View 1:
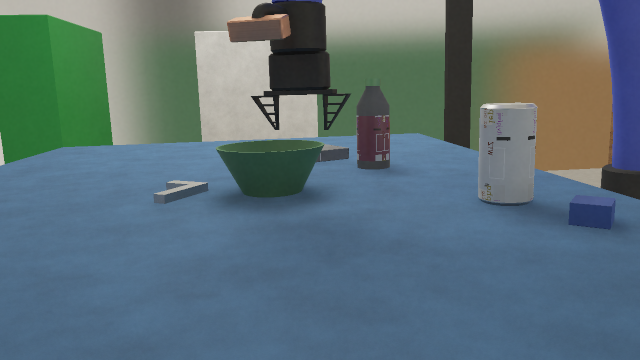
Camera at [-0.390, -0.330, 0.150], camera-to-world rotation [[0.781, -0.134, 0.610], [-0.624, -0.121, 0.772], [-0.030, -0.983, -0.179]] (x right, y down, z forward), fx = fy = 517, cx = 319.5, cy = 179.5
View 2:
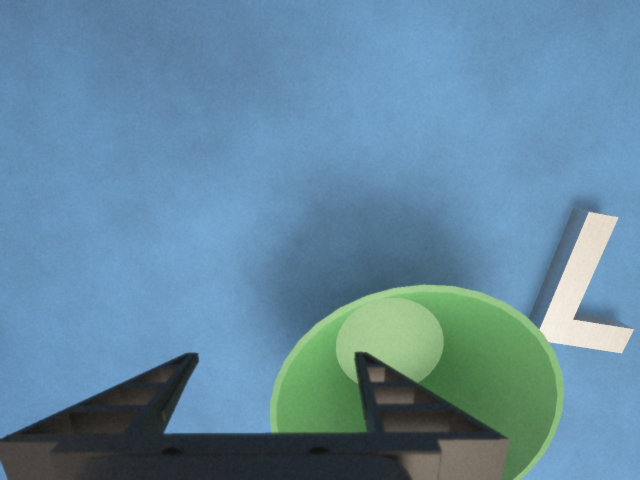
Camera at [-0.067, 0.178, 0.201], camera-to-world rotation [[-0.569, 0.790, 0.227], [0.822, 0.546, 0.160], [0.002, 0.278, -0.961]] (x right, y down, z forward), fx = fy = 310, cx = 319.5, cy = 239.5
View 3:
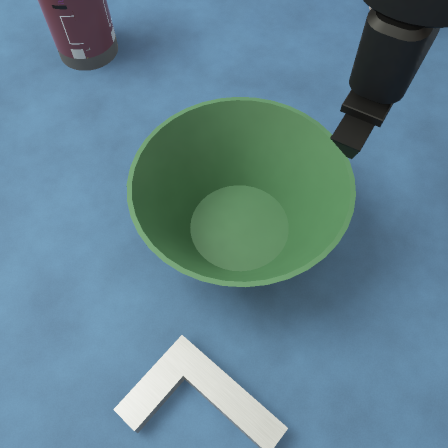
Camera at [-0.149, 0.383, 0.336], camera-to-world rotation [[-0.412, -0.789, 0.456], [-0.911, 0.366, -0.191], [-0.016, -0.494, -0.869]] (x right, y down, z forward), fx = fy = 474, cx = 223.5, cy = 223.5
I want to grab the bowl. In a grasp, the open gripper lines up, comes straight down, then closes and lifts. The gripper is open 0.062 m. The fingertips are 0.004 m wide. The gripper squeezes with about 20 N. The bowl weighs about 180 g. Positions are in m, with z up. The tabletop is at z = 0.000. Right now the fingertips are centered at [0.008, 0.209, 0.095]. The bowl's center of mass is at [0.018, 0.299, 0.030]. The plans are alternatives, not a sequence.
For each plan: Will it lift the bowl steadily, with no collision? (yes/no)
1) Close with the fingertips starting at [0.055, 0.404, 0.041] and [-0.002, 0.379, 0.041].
no
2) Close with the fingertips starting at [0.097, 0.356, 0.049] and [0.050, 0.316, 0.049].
no
